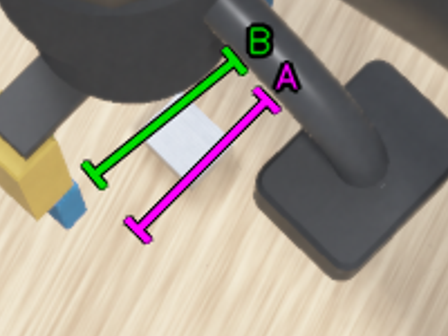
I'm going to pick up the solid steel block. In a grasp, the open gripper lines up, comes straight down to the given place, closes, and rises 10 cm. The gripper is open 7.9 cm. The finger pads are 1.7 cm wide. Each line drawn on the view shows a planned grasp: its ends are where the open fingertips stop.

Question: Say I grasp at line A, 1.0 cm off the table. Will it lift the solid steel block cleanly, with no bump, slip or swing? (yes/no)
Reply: yes
